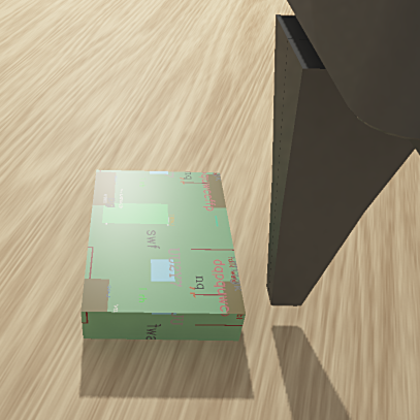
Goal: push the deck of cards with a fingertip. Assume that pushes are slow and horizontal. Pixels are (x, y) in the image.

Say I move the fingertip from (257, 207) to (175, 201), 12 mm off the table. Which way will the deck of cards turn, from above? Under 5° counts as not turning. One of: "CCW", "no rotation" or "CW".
CCW
